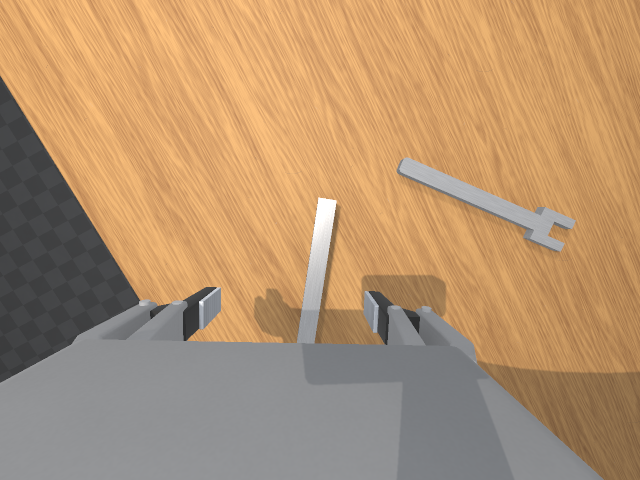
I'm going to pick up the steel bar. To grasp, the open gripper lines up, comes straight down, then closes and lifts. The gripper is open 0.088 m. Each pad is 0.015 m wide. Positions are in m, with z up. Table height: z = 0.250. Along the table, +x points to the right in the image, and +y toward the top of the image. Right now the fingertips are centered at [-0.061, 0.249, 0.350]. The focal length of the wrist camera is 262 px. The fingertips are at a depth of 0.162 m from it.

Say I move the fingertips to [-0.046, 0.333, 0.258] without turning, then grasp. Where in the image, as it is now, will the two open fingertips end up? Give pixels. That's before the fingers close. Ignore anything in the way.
[268, 179] and [362, 183]

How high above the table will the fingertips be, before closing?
0.008 m

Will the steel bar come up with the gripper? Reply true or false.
false

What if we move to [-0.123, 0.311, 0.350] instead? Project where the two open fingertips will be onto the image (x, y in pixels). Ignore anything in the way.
[109, 197] and [261, 203]

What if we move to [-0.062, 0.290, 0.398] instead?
[176, 241] and [387, 247]
